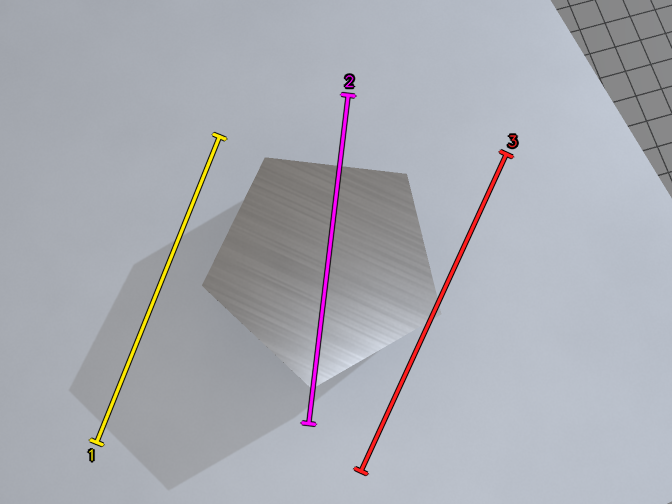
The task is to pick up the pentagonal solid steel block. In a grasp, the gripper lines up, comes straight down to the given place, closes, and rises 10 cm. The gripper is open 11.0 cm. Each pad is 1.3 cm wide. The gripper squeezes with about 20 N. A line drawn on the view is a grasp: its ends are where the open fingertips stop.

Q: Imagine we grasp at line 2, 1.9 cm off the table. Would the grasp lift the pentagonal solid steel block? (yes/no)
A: yes
